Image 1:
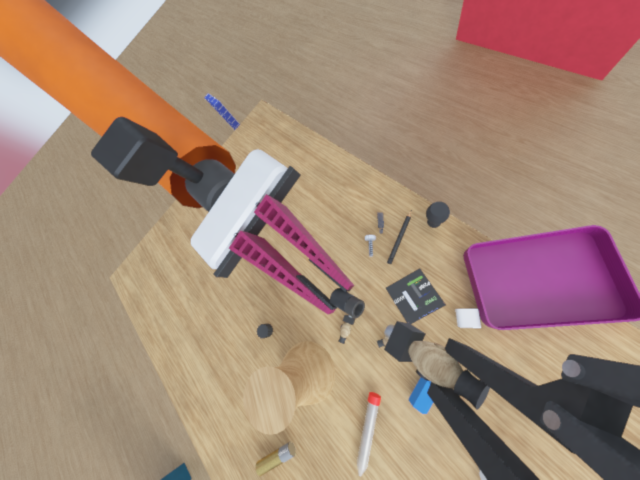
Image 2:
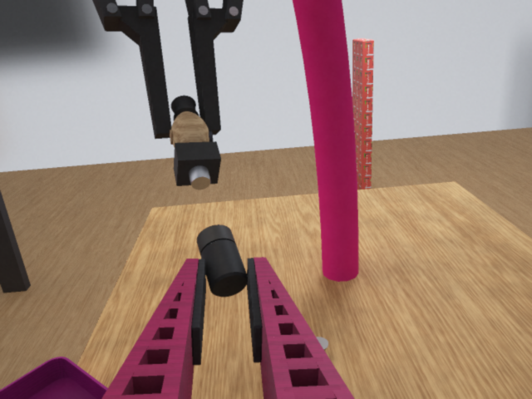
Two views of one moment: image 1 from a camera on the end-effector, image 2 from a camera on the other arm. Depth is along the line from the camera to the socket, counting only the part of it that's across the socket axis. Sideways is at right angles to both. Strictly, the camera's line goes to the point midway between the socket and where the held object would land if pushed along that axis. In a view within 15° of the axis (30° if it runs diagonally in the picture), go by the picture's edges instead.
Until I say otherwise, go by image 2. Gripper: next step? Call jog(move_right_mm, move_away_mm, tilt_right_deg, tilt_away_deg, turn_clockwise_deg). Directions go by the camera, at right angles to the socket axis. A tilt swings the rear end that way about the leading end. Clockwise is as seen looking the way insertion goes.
jog(-1.6, 3.5, -4, 5, 0)
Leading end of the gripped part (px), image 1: (388, 330)
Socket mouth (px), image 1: (359, 309)
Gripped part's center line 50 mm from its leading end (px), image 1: (475, 391)
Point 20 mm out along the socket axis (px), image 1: (382, 323)
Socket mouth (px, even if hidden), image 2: (214, 236)
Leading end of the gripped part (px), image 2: (201, 183)
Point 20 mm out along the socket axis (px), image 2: (202, 201)
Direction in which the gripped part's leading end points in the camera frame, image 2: [0.25, 0.75, -0.61]
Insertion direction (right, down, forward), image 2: [0.31, 0.68, -0.67]
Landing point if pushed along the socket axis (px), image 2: (216, 229)
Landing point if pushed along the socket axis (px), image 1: (355, 310)

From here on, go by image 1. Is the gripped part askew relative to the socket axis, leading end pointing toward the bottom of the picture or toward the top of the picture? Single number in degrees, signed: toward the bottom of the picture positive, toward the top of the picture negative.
-4

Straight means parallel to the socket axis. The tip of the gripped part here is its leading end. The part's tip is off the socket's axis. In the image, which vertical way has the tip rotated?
Up
